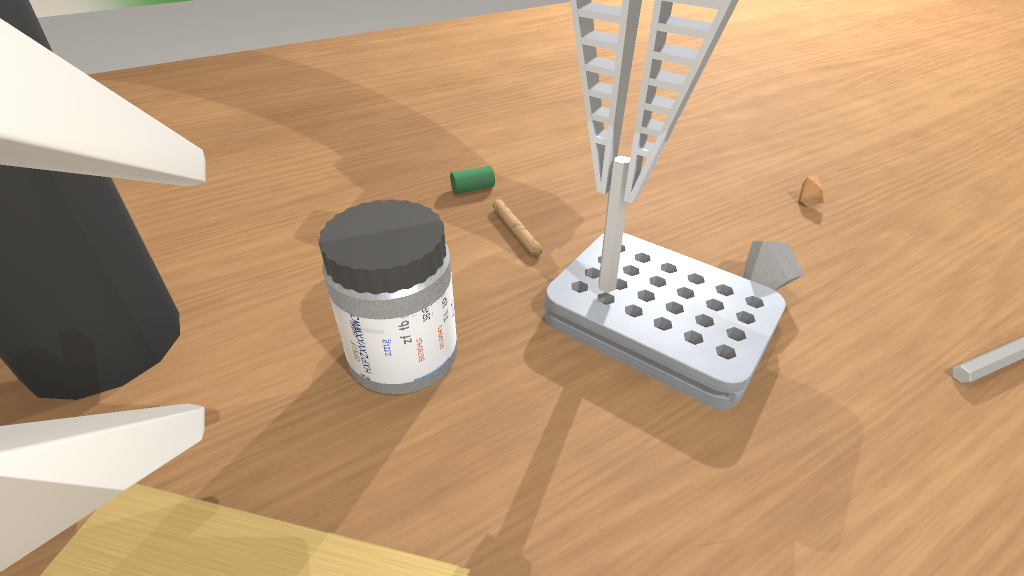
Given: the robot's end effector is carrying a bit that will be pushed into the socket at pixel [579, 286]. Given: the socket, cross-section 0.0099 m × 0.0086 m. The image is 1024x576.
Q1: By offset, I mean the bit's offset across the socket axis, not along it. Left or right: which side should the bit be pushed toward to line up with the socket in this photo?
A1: left
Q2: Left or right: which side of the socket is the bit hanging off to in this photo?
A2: right
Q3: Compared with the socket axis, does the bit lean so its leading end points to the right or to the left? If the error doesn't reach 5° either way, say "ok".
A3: ok
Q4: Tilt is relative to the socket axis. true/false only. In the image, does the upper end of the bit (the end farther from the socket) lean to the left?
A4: true
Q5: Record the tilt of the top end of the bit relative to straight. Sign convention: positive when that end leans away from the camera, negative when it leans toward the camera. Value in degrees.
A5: 4°
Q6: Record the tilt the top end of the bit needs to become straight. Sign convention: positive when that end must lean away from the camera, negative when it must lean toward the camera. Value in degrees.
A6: -4°
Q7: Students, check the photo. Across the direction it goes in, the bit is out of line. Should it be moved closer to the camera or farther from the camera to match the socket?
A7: Farther
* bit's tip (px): (606, 287)
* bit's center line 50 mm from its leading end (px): (617, 199)
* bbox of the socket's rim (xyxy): [571, 281, 587, 292]
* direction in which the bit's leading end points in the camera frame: [0.00, 0.81, 0.59]
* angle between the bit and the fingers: 4°
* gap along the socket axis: 4 mm
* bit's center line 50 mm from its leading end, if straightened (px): (620, 203)
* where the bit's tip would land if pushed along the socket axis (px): (605, 293)
